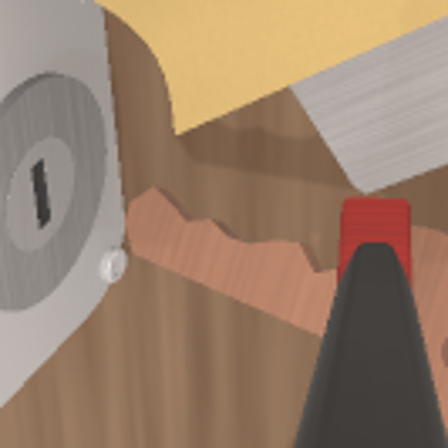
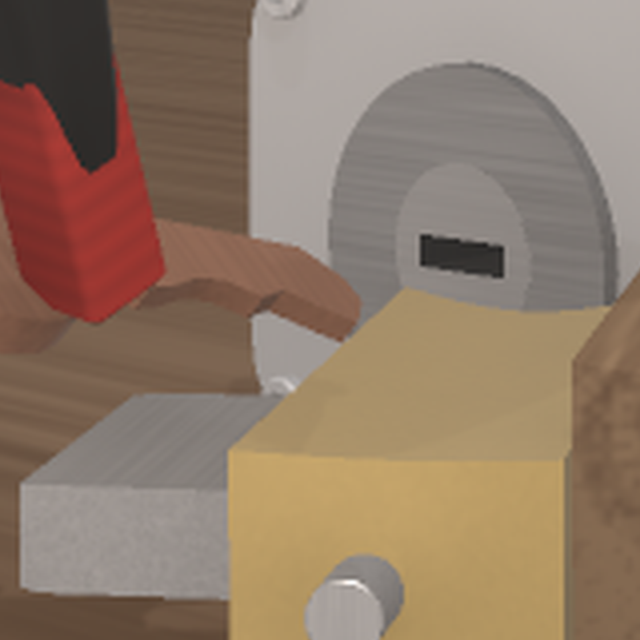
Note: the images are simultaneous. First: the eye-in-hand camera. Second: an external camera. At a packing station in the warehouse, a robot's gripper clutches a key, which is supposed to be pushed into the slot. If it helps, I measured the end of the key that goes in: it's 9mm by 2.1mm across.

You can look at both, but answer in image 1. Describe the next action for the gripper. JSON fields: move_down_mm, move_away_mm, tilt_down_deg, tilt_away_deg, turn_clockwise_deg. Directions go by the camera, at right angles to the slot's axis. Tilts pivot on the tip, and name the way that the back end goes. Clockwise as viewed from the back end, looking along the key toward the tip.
{"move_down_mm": 0.8, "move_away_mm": -2.1, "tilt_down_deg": -6, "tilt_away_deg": 14, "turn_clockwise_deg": -36}
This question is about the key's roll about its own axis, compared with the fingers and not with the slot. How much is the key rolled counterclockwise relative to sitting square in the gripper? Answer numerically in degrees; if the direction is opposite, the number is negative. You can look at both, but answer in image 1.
-27
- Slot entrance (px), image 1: (40, 194)
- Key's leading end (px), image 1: (132, 213)
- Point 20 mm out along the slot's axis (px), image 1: (177, 231)
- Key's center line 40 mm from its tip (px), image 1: (381, 317)
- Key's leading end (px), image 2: (345, 300)
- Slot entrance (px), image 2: (461, 256)
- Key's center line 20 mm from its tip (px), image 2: (175, 268)
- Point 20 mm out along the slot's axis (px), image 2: (280, 287)
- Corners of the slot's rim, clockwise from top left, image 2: (419, 233), (504, 245), (504, 279), (419, 266)
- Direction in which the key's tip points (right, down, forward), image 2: [0.62, 0.27, 0.74]
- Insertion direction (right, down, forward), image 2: [0.70, 0.01, 0.72]
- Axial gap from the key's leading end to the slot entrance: 12.3 mm
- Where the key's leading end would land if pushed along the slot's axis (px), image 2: (455, 280)
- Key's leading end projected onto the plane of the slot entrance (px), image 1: (50, 190)
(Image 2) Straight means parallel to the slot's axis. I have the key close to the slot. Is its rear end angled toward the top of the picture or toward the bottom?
Top
